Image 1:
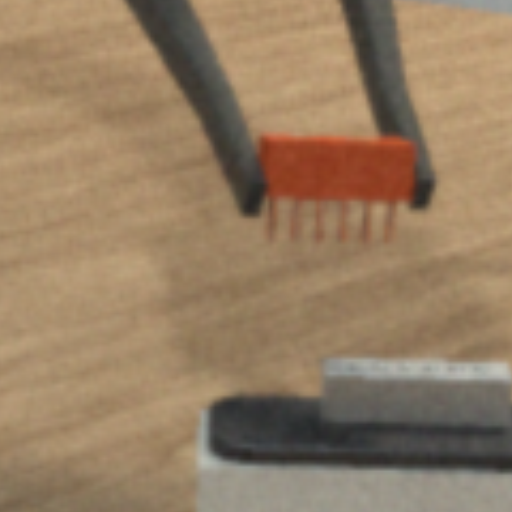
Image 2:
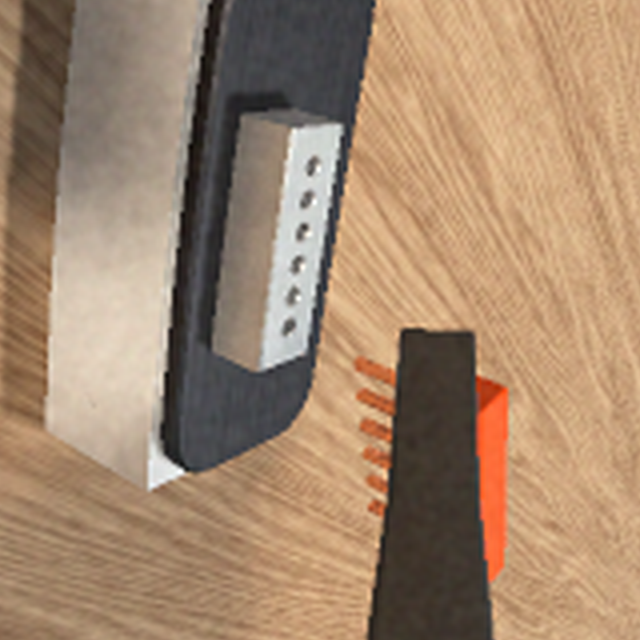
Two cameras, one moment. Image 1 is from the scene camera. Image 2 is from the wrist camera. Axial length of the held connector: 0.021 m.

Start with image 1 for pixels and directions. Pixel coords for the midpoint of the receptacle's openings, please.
(417, 368)

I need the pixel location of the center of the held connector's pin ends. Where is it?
(329, 241)

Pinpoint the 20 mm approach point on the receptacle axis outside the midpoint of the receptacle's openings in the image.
(422, 271)

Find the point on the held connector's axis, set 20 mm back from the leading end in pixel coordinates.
(337, 143)

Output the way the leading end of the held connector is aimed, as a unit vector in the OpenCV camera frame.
[-0.08, 0.98, 0.17]

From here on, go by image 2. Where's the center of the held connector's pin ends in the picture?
(365, 438)

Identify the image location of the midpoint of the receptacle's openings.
(300, 249)

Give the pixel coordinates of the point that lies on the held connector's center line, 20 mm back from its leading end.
(488, 495)

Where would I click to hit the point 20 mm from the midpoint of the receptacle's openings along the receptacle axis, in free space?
(413, 291)

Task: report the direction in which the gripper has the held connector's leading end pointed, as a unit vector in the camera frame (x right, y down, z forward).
[-0.81, -0.33, 0.48]

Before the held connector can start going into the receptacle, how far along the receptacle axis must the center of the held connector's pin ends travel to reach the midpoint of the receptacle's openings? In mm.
22.9 mm

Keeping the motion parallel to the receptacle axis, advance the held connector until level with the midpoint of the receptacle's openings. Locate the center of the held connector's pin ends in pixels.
(238, 378)

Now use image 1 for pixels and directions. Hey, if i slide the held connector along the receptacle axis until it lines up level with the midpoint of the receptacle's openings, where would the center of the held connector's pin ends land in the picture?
(325, 351)

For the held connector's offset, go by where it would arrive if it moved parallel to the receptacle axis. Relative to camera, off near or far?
Far

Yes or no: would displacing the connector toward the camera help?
Yes

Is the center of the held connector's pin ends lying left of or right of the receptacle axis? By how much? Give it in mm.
Left, 18.8 mm

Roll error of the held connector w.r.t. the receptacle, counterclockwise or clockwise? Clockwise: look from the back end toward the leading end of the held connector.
Counterclockwise

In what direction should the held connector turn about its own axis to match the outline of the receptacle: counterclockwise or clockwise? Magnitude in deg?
Clockwise, 18°

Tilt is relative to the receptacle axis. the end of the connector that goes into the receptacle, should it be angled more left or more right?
right

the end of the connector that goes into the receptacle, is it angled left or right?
left

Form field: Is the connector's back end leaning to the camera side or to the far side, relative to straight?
The back end leans 5° to the far side.

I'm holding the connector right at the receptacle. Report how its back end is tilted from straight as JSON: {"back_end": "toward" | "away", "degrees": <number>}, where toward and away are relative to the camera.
{"back_end": "away", "degrees": 5}
